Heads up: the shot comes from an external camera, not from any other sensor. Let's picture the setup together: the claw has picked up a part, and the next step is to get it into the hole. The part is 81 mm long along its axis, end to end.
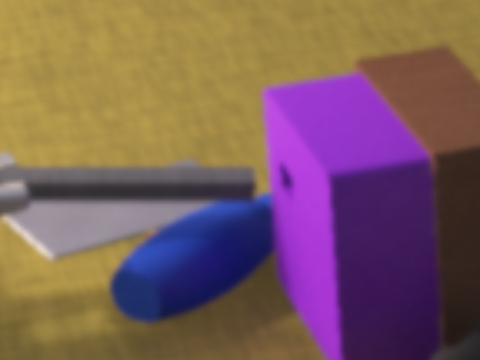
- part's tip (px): [254, 184]
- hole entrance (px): [287, 182]
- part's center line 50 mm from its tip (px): [63, 184]
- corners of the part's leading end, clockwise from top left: [253, 166], [256, 181], [255, 203], [253, 187]
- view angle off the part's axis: 87°
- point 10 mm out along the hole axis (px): [249, 188]
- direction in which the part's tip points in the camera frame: [0.99, 0.01, 0.10]
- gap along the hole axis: 3.9 mm
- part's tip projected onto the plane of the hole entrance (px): [269, 182]
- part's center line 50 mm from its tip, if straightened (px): [67, 216]
